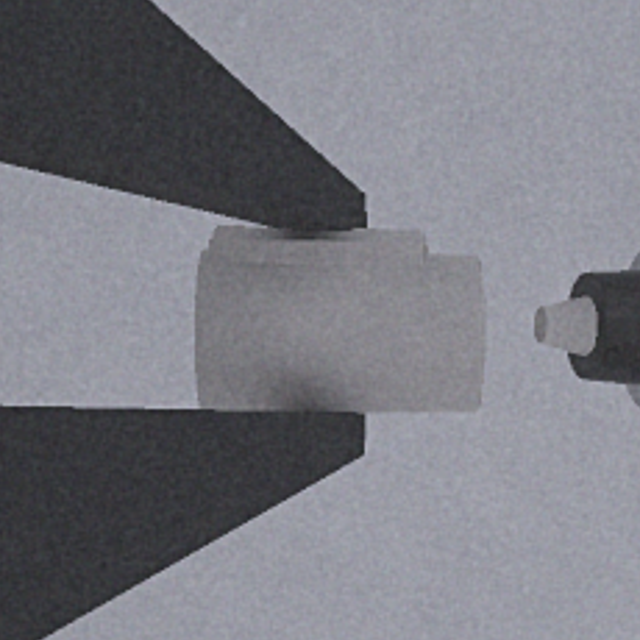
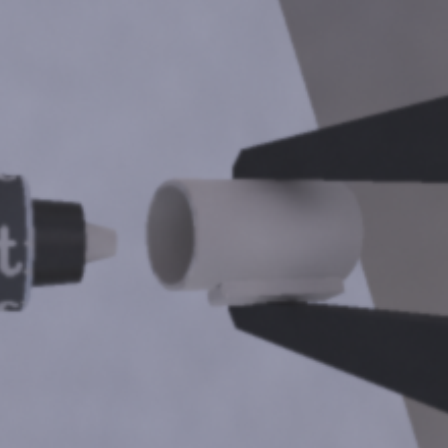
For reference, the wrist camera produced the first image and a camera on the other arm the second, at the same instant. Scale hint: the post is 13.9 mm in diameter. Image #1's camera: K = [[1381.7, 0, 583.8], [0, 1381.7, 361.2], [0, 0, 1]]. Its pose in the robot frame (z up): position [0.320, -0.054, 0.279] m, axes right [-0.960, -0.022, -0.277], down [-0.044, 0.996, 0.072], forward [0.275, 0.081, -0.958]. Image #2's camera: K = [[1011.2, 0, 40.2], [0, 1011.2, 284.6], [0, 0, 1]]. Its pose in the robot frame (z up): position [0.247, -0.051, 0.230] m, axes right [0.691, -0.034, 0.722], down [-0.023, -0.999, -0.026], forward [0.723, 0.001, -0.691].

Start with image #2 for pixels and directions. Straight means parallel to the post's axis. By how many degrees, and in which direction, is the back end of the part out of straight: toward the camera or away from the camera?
13.1°, away from the camera
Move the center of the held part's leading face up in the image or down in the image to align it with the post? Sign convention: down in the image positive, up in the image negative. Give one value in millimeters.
1.2
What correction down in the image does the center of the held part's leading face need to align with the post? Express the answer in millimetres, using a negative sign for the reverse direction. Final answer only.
1.2
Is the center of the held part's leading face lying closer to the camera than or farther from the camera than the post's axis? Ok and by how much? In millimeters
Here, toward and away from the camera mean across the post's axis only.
2.4 mm closer
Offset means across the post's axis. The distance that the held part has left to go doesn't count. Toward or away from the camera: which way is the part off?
Toward the camera
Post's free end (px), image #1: [540, 324]
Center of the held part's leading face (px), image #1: [478, 333]
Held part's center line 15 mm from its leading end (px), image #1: [339, 332]
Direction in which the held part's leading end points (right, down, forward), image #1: [0.99, 0.01, 0.17]
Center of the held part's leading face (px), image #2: [169, 235]
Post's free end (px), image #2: [114, 242]
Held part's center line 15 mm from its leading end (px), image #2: [253, 233]
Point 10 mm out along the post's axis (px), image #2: [177, 242]
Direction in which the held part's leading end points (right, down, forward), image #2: [-0.94, 0.03, -0.35]
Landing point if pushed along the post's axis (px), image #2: [117, 235]
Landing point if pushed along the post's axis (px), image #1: [547, 335]
